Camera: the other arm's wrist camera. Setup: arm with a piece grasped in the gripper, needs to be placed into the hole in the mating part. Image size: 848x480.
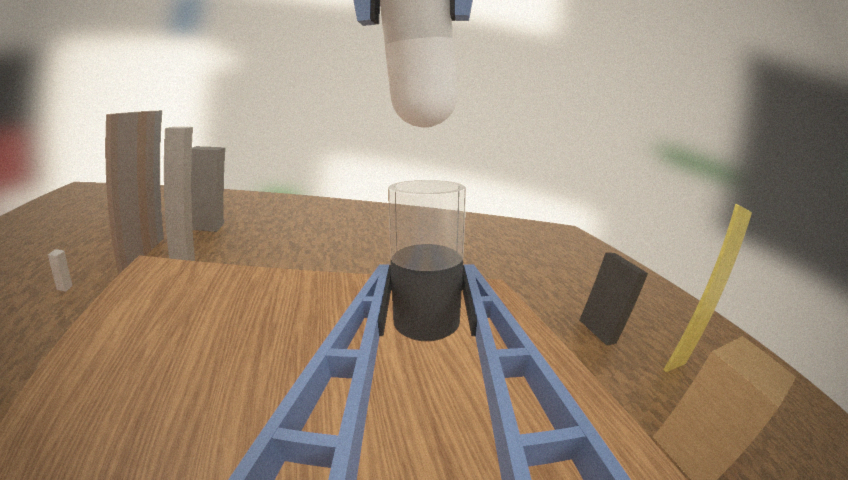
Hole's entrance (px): (427, 186)
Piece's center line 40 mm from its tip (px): (416, 13)
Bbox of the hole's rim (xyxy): [394, 180, 459, 192]
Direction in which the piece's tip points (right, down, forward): [0.09, 0.88, 0.47]
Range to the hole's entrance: 12.4 cm
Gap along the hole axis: 2.22 cm
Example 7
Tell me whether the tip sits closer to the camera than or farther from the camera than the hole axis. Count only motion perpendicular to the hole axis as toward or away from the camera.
Closer
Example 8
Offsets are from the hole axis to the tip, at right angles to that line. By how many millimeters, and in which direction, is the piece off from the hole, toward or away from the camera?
4.8 mm toward the camera
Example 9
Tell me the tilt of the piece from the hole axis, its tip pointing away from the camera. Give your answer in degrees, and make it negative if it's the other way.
8.4
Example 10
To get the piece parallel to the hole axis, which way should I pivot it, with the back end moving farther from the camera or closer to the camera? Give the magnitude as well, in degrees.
Farther, 8.4°
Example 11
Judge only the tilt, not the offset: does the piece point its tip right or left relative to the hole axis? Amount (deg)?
Right, 5.2°
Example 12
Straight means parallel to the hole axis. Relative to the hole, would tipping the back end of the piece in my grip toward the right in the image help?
Yes
